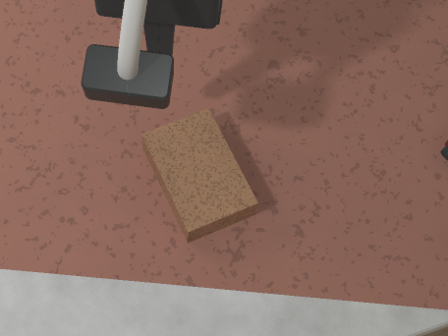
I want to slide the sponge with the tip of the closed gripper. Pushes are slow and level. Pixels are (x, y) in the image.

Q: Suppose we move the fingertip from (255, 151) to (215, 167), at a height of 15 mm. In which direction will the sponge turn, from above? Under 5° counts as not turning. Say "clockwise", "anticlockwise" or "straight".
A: straight

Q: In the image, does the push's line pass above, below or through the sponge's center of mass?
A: Through it

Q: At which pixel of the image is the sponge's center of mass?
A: (198, 174)

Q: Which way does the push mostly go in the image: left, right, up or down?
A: left
